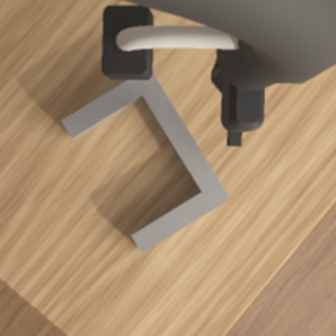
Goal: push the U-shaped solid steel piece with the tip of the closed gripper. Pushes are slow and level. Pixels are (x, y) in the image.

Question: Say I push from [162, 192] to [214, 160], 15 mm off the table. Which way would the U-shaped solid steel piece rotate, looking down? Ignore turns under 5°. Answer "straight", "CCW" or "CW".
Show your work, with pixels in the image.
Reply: In the image, it goes mostly right.
The center of mass is at [157, 152].
The push's line passes below the center of mass.
Pushing right, below the center of mass, turns it counterclockwise.
Answer: CCW
